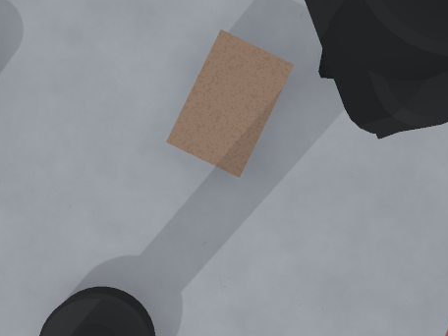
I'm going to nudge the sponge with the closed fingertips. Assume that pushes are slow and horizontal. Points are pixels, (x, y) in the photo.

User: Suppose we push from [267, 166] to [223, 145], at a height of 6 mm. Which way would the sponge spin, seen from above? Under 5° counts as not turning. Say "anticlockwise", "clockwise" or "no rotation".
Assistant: clockwise

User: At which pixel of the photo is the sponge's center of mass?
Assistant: [230, 105]

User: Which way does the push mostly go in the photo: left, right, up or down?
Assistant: left
